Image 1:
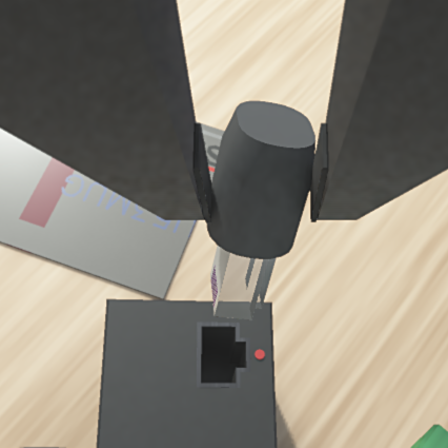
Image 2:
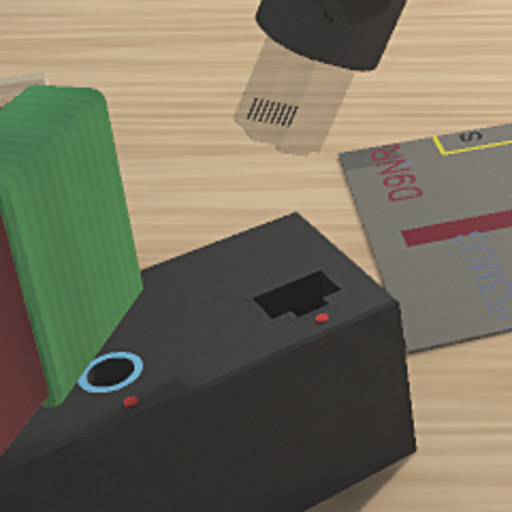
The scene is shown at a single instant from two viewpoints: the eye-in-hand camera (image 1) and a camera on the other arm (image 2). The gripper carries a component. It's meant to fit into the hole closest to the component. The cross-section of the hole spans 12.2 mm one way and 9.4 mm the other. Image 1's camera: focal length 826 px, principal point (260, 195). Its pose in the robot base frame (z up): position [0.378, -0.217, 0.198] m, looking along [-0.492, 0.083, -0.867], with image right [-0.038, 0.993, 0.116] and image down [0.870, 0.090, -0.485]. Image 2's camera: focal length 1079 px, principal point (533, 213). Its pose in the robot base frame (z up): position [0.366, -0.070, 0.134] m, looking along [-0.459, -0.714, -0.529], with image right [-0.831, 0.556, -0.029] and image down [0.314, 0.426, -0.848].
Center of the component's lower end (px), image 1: (230, 297)
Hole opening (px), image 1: (218, 354)
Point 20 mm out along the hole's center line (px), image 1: (226, 320)
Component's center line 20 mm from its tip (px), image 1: (254, 204)
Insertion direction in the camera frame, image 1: [-0.12, 0.49, 0.87]
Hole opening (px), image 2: (297, 294)
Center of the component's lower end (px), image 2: (276, 136)
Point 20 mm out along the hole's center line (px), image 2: (277, 186)
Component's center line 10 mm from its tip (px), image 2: (302, 76)
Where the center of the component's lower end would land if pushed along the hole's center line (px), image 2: (303, 291)
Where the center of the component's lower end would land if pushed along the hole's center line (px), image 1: (218, 348)
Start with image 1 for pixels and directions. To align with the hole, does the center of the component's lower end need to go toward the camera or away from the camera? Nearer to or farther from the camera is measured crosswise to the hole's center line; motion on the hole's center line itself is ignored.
Toward
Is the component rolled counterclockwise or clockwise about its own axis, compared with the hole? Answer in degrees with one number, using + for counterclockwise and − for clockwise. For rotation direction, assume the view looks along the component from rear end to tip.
0
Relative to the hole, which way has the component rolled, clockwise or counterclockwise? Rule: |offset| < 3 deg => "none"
none
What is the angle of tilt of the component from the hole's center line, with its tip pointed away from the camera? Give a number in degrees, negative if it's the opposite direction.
-30
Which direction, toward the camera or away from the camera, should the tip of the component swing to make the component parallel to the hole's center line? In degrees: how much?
30 deg away
